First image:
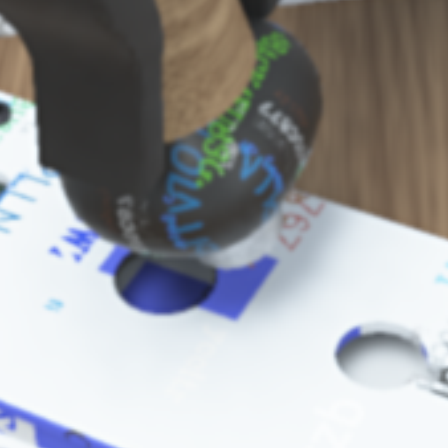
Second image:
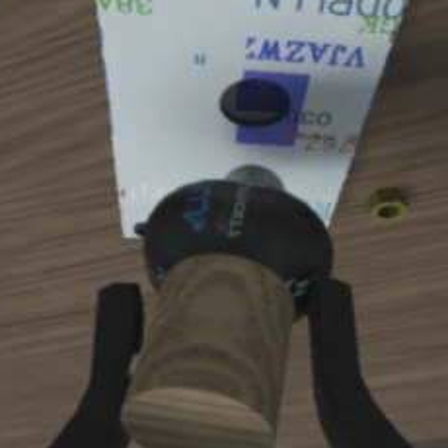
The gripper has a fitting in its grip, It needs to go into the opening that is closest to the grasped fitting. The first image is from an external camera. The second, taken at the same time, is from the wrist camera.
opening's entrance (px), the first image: (165, 277)
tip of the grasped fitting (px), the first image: (237, 231)
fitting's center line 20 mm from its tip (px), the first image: (191, 131)
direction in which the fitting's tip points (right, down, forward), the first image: [0.32, 0.69, 0.65]
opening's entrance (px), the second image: (255, 104)
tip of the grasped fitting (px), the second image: (254, 188)
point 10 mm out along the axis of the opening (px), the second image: (256, 141)
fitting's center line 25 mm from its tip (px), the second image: (233, 276)
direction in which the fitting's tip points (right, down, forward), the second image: [0.11, -0.70, 0.71]
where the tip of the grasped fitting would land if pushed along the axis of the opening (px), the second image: (253, 139)
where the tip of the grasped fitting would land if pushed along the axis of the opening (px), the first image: (240, 299)

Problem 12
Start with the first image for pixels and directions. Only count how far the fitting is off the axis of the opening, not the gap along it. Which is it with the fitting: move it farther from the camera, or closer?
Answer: Move it farther from the camera, 5.1 mm.

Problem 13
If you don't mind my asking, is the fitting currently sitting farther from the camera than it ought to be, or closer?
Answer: closer

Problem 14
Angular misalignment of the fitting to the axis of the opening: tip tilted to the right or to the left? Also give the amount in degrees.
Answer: right, 15.7°

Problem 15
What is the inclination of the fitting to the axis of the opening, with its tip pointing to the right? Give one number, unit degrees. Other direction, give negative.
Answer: 15.7

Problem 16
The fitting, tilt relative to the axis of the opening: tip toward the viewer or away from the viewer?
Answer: away
